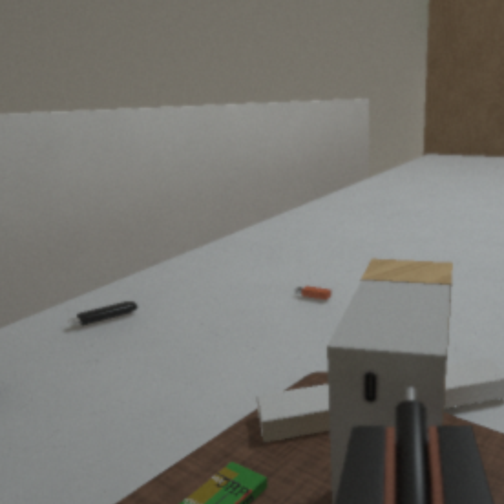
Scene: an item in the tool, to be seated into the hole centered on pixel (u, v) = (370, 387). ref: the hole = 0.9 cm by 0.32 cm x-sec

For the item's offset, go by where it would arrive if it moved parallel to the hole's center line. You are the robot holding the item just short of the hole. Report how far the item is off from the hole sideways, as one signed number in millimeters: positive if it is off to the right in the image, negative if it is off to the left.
+10.5 mm
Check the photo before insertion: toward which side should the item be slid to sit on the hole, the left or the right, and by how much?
The left, 10.5 mm
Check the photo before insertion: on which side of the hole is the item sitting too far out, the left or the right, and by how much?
The right, 10.5 mm
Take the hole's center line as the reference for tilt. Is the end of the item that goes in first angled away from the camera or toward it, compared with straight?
toward
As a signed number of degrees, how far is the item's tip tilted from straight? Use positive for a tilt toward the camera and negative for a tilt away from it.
+7°
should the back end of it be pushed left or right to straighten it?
left
